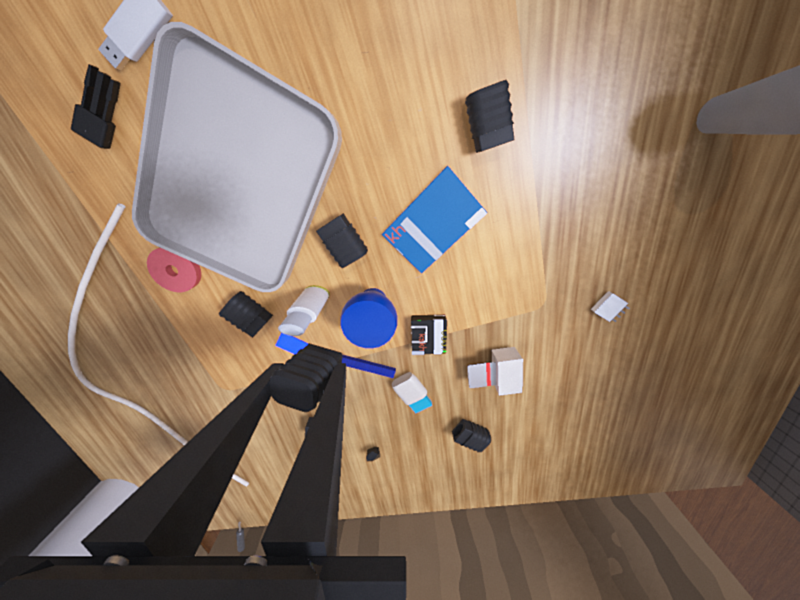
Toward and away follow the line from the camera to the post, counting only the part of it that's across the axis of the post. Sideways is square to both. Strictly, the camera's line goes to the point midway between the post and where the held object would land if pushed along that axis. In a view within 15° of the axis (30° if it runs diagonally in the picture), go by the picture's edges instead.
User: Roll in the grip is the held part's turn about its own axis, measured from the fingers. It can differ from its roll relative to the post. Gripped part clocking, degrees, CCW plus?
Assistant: -9°
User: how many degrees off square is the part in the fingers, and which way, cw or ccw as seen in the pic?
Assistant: 9° cw
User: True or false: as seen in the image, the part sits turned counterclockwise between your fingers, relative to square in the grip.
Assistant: False
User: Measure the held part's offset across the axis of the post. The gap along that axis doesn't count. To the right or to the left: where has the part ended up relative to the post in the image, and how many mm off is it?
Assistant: To the right, 27 mm
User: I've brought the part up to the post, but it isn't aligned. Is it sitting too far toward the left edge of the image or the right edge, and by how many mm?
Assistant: The right edge, 27 mm
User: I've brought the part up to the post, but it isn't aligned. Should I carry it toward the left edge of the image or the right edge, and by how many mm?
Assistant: The left edge, 27 mm
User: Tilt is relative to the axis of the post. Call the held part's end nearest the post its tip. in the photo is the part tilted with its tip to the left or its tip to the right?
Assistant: right
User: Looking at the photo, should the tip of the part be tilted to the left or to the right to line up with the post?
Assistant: To the left.
